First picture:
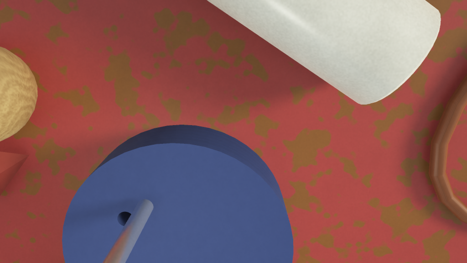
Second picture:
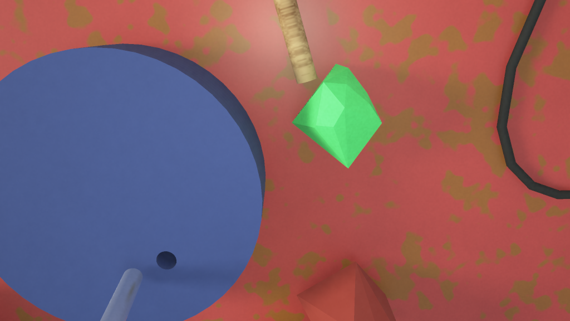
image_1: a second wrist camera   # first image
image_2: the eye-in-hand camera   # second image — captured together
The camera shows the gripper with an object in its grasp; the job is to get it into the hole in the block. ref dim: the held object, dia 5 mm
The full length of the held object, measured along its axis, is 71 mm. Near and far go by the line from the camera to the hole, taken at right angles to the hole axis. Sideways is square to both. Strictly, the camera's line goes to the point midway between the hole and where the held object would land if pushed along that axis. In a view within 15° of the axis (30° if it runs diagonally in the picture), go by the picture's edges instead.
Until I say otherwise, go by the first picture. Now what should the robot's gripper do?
Tilt the object's back end 2 degrees right and 7 degrees toward the camera, pivoting on its tip. Shift the object 4 mm left and 8 mm away from the camera. Then guide it straight in.
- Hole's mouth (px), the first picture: [125, 219]
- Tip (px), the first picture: [145, 206]
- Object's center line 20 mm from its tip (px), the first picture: [122, 247]
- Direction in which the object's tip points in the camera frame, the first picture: [0.09, -0.36, 0.93]
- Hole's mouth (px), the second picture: [166, 260]
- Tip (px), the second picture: [132, 277]
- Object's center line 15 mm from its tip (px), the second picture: [119, 307]
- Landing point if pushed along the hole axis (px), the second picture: [135, 272]
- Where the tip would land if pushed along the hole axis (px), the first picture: [147, 203]

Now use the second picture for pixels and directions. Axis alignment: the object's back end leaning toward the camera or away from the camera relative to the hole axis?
Toward

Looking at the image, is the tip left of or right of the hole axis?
Left
